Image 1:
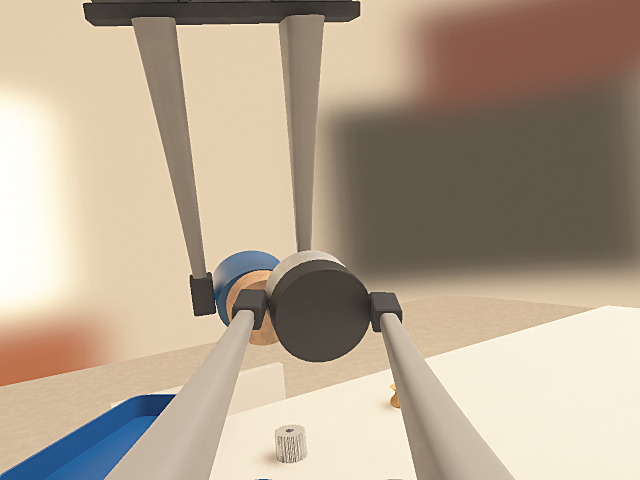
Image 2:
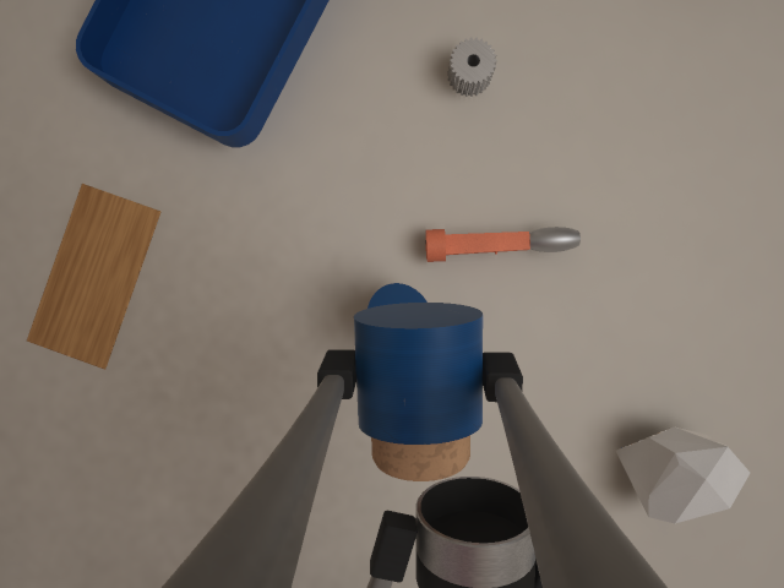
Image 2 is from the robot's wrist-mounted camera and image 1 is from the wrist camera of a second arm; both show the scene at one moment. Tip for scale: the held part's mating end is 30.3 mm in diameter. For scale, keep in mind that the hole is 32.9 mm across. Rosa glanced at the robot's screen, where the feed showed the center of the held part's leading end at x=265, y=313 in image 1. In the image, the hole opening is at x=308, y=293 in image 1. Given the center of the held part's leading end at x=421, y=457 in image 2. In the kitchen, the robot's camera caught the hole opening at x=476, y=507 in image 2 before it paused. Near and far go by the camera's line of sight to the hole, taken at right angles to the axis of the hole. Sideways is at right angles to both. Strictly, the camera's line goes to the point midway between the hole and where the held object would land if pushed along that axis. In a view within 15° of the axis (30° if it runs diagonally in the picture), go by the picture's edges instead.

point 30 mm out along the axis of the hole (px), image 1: x=292, y=270
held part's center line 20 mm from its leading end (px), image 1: x=258, y=297
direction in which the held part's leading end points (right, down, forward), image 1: [0.28, 0.22, -0.94]
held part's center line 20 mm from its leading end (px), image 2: x=419, y=396
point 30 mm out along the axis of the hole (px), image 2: x=478, y=413
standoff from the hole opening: 10.5 mm
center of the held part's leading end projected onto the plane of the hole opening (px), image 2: x=421, y=487
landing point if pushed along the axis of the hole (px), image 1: x=270, y=323
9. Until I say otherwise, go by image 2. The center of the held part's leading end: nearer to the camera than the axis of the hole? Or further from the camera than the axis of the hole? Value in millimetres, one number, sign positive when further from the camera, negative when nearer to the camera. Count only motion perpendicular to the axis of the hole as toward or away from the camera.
9.4
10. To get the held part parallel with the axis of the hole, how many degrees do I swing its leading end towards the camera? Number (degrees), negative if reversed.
-1
